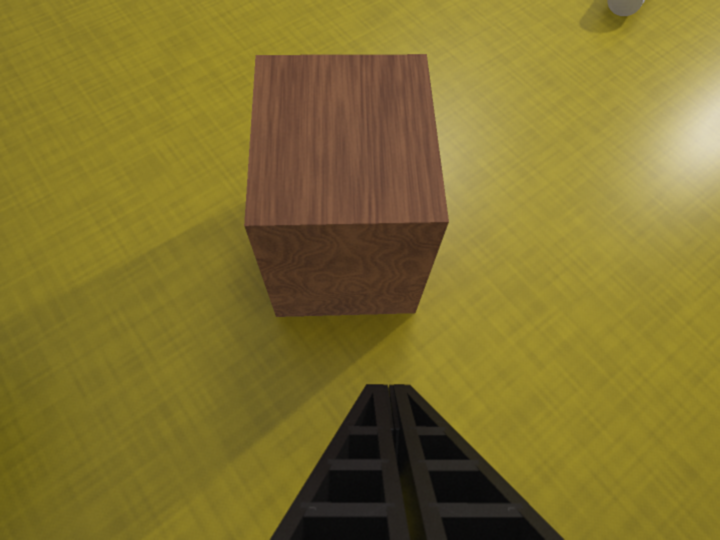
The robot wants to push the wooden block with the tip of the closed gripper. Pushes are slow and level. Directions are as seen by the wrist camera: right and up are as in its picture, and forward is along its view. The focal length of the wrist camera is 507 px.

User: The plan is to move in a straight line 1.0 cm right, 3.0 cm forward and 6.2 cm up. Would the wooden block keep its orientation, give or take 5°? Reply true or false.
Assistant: false
